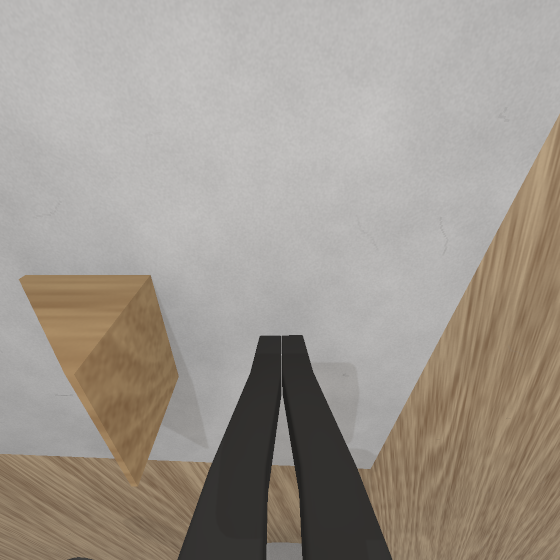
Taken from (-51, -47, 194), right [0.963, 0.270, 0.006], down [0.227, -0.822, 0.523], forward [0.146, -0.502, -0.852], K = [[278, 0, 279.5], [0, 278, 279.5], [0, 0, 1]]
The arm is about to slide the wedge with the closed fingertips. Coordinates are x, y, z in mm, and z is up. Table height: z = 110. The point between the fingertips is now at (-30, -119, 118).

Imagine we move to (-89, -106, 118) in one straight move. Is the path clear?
No.
